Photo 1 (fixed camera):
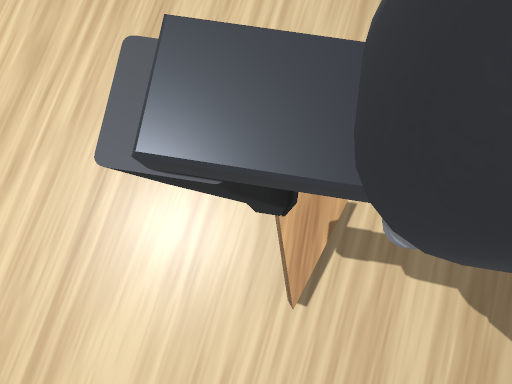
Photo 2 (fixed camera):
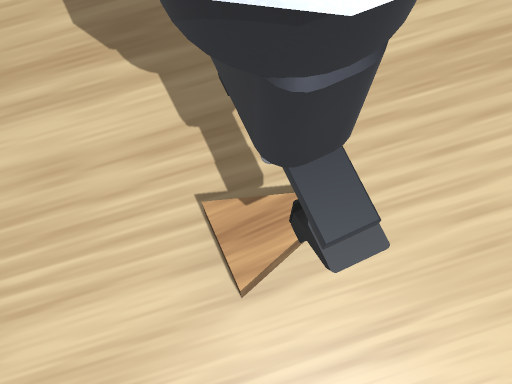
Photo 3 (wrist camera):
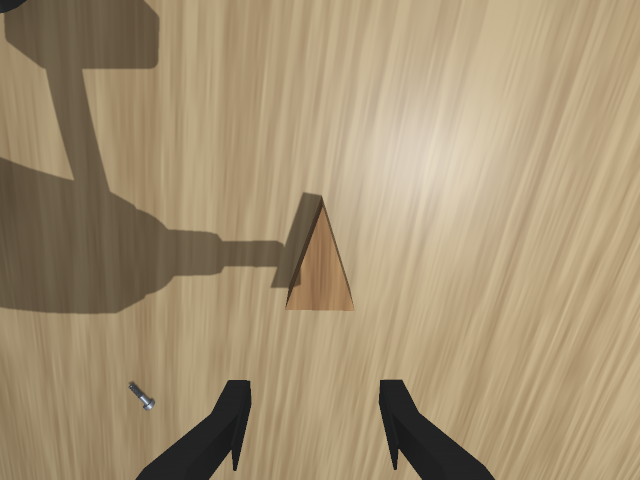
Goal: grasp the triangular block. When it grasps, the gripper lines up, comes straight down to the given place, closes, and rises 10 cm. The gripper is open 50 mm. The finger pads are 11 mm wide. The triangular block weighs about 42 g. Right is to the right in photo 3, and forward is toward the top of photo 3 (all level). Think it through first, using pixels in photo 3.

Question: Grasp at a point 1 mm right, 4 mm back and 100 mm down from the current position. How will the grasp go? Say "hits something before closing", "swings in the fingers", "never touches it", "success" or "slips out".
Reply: Open fingertips: [279, 287] and [355, 287]
Their height above the table: 49 mm
Way in: clear.
Between the pads: nothing. They close 12 mm short of it.
Answer: never touches it
